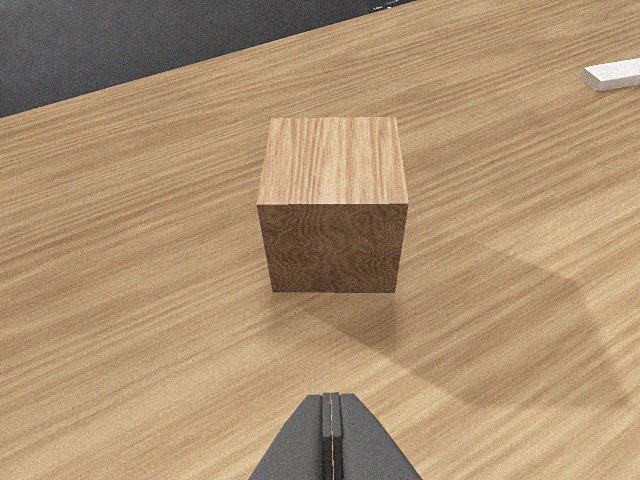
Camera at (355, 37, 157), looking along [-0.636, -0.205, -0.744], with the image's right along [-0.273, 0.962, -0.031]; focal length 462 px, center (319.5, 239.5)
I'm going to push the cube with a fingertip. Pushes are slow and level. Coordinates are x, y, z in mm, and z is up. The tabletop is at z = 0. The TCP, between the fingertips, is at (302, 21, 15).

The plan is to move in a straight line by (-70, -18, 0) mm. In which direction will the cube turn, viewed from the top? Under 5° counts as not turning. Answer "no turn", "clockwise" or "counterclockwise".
no turn
